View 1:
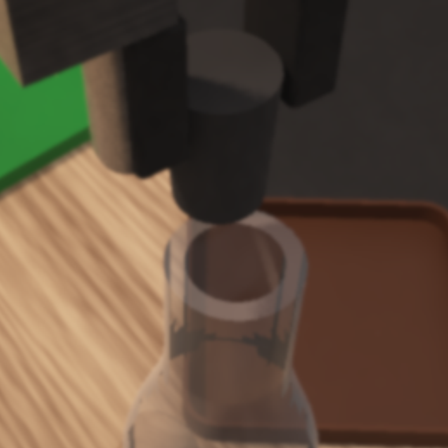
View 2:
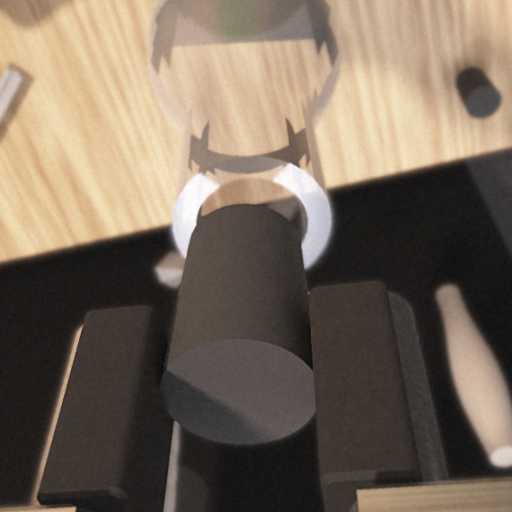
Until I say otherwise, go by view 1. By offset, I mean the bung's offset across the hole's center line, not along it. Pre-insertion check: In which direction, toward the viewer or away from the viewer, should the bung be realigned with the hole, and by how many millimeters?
Toward the viewer, 4 mm
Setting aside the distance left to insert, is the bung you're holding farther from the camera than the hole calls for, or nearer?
Farther
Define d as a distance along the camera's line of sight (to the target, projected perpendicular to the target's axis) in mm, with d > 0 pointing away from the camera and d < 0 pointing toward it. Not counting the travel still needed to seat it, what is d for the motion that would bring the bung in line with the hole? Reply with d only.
-4
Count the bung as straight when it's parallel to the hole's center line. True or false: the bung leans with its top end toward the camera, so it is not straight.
True
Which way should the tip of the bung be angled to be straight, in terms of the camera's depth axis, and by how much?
Toward the camera, 3°
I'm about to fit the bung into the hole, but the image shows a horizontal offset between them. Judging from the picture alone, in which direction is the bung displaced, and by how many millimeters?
Left, 3 mm.
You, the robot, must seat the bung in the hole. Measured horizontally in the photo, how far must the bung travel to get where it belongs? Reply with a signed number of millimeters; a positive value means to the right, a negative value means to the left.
+3 mm
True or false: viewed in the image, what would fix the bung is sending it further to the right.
True
